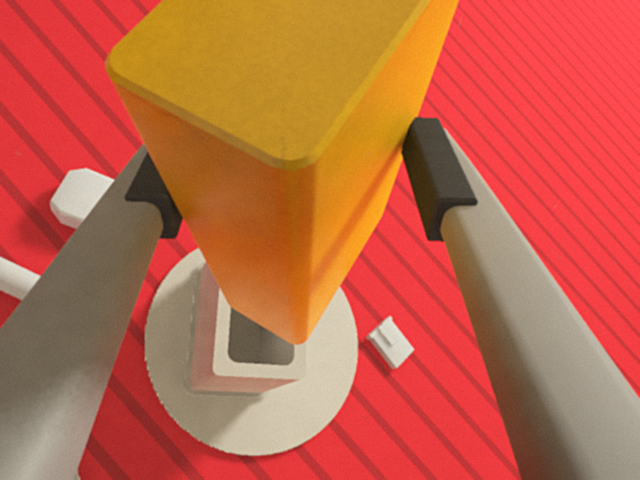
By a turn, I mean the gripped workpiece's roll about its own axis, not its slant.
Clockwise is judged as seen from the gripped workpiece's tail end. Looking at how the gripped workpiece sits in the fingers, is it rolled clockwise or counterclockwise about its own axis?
clockwise
